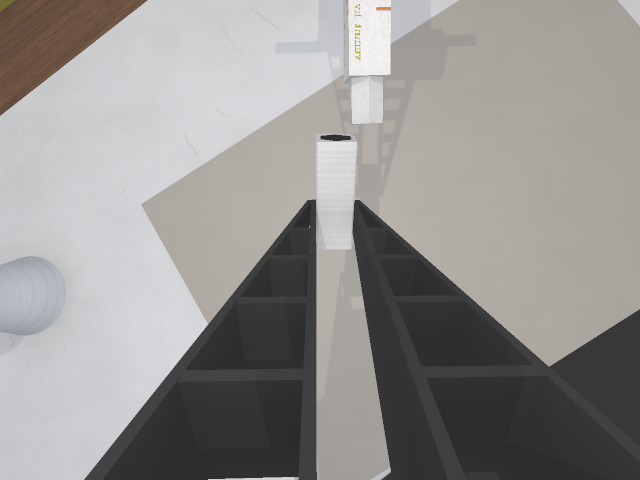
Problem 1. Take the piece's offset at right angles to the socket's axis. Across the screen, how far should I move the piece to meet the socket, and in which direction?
8.9 mm to the left
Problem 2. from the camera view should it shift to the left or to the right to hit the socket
to the left
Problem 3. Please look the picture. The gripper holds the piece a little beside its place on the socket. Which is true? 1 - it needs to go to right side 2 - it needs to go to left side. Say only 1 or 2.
2
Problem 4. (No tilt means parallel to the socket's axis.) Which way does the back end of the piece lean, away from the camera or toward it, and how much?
Away from the camera, 10 degrees.
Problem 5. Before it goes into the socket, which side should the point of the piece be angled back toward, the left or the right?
It should be angled back toward the left.
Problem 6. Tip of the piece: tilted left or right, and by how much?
Right by 4°
